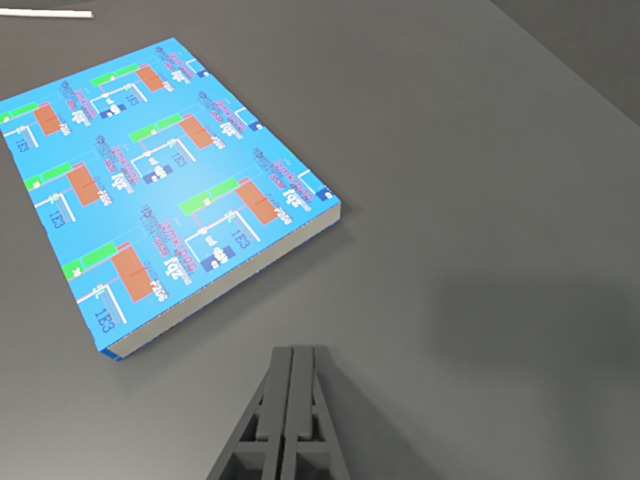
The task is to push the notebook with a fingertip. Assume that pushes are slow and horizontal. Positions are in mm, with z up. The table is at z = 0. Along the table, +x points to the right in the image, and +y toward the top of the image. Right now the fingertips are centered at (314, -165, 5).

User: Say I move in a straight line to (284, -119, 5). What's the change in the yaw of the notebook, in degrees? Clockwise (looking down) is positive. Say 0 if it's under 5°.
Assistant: 0
